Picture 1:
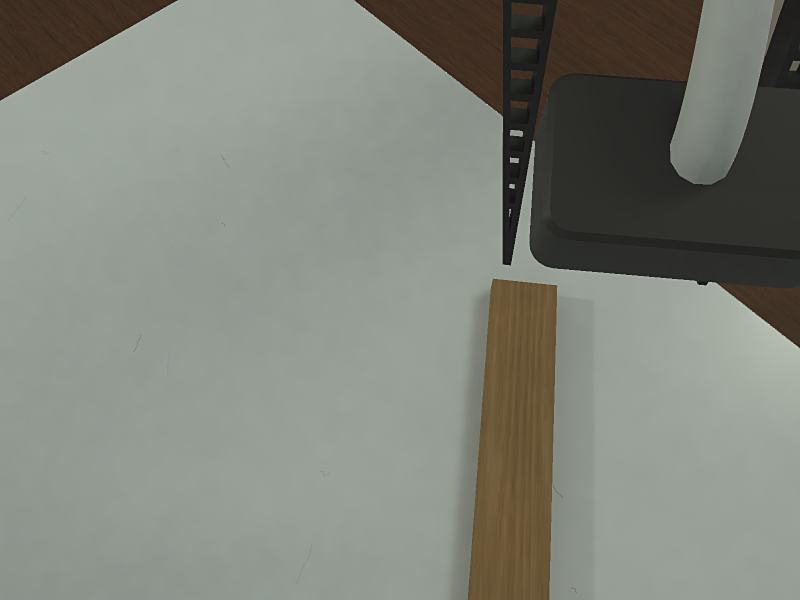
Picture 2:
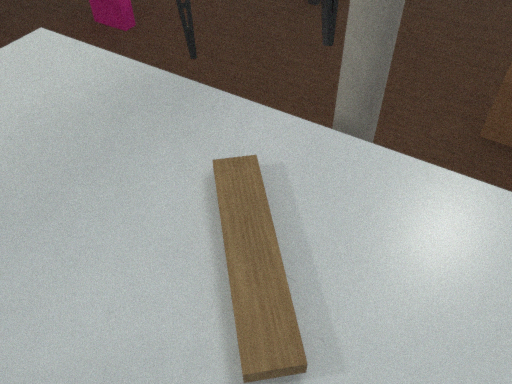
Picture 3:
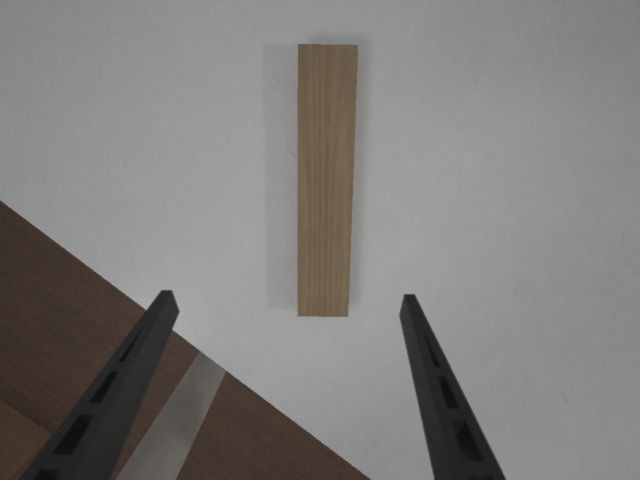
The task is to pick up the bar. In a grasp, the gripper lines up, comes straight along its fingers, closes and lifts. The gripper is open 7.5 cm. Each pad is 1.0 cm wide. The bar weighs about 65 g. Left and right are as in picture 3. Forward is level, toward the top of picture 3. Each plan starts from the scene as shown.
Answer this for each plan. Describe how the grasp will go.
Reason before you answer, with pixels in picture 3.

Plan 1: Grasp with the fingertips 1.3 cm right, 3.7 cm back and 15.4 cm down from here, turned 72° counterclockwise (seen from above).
Open fingertips: (308, 311) and (339, 226)
Their height above the table: 0.4 cm
Way in: a finger hits the bar at (351, 232).
Answer: A finger hits the bar on the way in.

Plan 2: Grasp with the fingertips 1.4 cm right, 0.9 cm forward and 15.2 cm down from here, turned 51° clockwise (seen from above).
Open fingertips: (294, 175) and (353, 251)
Their height above the table: 0.6 cm
Way in: a finger hits the bar at (345, 261).
Answer: A finger hits the bar on the way in.

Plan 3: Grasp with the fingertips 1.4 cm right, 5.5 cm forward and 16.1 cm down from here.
Open fingertips: (275, 151) and (373, 152)
Their height above the table: -0.3 cm
Way in: a finger hits the table at (275, 159).
Answer: A finger hits the table on the way in.

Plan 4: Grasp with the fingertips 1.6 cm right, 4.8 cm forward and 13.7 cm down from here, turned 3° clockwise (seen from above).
Open fingertips: (275, 157) and (382, 165)
Their height above the table: 2.1 cm
Way in: clear.
Between the pads: nothing. They close 0.6 cm short of it.
Answer: The fingers miss it, and close on air.

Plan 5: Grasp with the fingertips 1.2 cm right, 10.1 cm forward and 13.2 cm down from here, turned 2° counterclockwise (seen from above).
Open fingertips: (265, 78) and (381, 76)
Their height above the table: 2.7 cm
Way in: clear.
Between the pads: nothing. They close 1.2 cm short of it.
Answer: The fingers miss it, and close on air.
